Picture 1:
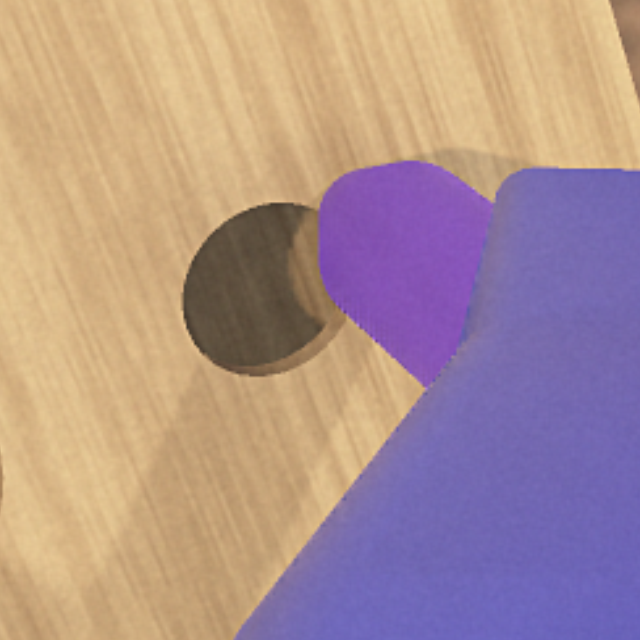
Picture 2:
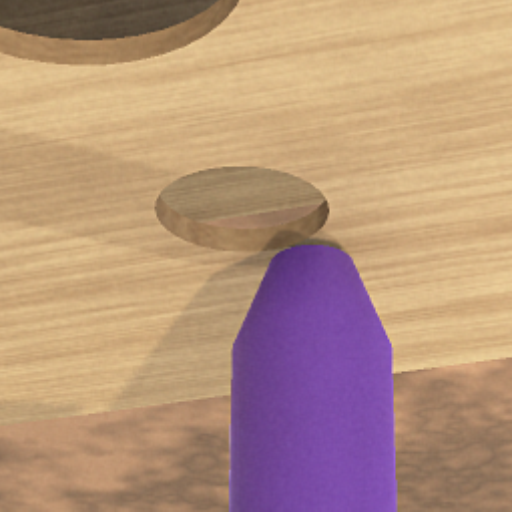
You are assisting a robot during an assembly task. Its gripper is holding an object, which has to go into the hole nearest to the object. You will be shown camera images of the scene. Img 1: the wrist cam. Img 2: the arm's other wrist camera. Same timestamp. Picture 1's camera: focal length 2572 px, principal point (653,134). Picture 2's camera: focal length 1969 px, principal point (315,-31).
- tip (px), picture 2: (311,264)
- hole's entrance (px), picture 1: (270,290)
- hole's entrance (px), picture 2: (242,210)
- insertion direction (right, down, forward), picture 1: [-0.47, -0.29, 0.83]
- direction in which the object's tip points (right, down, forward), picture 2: [0.00, -0.81, 0.59]
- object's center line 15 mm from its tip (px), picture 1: (447,282)
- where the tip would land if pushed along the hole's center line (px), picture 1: (355,207)
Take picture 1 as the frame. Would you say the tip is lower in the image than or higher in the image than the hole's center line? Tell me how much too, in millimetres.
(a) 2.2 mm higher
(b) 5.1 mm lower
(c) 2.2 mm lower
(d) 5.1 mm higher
d
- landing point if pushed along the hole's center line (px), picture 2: (311,251)
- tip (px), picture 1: (361,212)
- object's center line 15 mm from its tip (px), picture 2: (312,450)
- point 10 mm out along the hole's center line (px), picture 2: (239,333)
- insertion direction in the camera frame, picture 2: [0.00, -0.81, 0.59]
